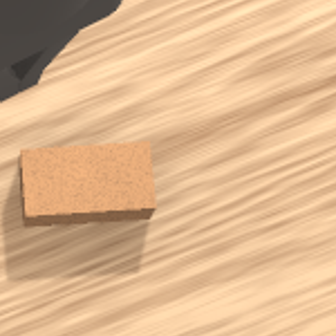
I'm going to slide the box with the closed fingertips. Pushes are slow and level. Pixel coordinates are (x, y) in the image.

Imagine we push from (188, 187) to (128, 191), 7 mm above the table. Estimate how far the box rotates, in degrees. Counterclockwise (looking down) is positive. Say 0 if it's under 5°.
0
